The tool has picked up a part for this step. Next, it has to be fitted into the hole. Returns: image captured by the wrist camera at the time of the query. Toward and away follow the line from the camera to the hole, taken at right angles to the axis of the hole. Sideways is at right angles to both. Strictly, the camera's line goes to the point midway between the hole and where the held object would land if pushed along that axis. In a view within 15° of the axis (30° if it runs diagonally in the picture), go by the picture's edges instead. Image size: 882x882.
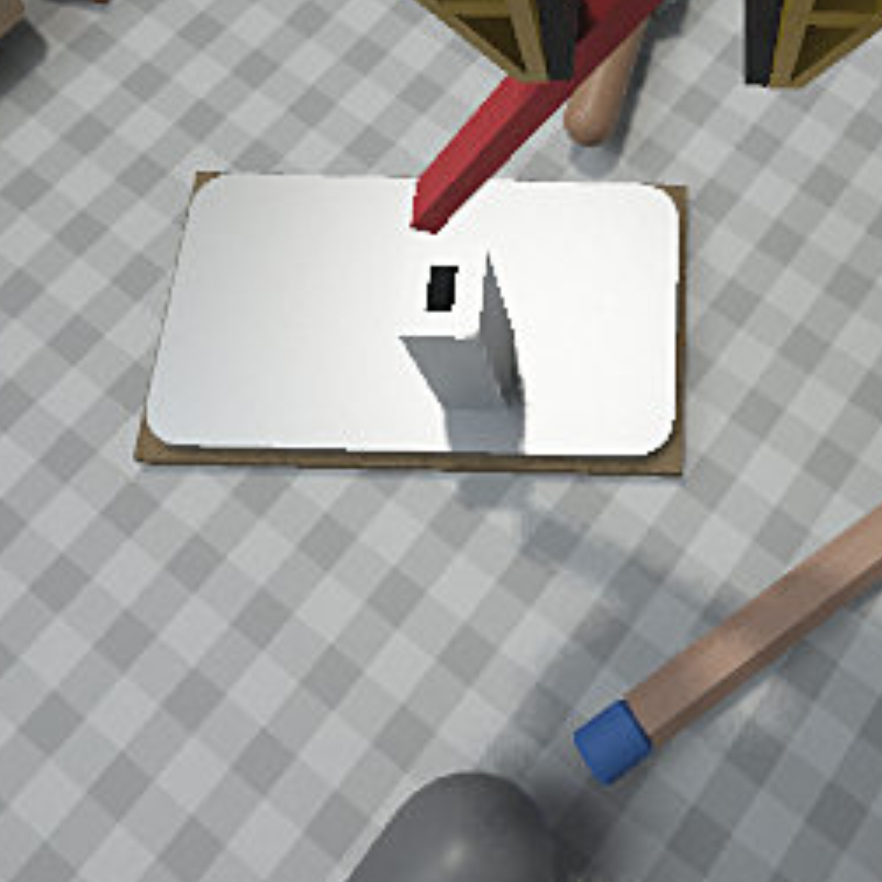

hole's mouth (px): (441, 287)
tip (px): (425, 208)
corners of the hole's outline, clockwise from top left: (430, 263), (458, 264), (453, 311), (424, 311)
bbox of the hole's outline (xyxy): [424, 263, 458, 311]
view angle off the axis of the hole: 26°
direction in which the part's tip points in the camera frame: [-0.54, 0.34, 0.76]
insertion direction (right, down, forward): [-0.02, 0.39, 0.92]
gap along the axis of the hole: 28.2 mm
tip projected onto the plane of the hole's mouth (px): (459, 291)
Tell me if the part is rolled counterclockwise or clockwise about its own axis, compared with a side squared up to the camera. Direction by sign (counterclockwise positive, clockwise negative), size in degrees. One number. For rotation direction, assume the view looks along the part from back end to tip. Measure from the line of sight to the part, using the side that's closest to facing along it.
+30
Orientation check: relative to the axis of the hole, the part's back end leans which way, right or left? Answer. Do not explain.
right
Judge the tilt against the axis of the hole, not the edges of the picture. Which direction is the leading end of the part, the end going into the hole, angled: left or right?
left
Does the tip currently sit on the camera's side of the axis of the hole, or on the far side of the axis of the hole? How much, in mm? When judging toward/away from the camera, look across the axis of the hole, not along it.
camera's side, 1.8 mm
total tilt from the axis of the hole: 32°
